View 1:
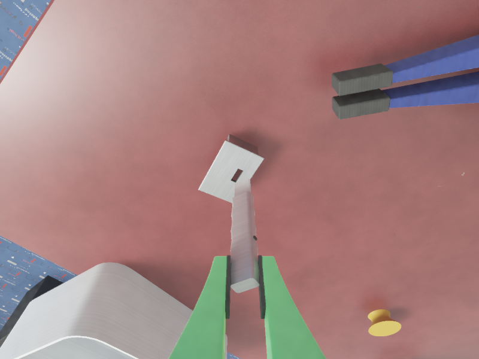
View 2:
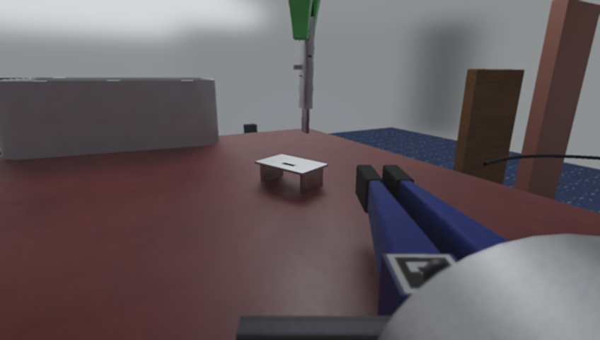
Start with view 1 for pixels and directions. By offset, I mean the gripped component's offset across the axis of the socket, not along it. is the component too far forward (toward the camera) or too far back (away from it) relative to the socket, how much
too far forward, 13.1 mm

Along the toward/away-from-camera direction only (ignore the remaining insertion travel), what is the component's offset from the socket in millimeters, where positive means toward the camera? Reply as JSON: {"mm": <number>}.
{"mm": 13.1}

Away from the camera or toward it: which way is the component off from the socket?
toward

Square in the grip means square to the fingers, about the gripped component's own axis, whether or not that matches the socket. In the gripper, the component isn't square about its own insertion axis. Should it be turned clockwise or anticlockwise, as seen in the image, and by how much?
clockwise, 31°

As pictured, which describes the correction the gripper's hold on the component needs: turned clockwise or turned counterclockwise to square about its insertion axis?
It needs to be turned clockwise.

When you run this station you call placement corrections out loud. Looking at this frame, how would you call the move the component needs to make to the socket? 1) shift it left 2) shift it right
1

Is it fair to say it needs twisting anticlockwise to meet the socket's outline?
Yes

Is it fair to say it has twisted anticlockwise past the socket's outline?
No
